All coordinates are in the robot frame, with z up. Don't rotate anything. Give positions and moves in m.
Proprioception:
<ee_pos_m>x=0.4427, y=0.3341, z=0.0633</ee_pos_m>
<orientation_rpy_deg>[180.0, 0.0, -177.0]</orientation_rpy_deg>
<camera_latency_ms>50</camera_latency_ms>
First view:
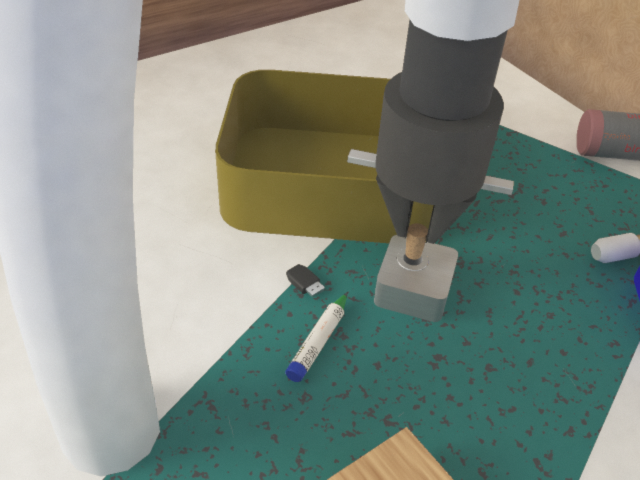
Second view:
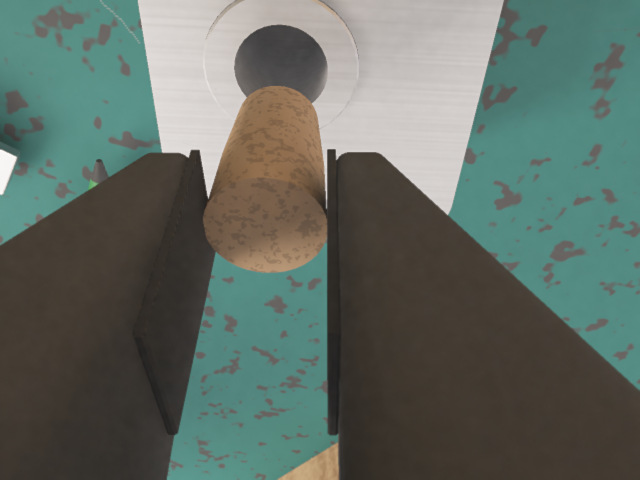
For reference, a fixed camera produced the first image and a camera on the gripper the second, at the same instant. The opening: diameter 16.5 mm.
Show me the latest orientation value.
[180.0, 0.0, -177.0]
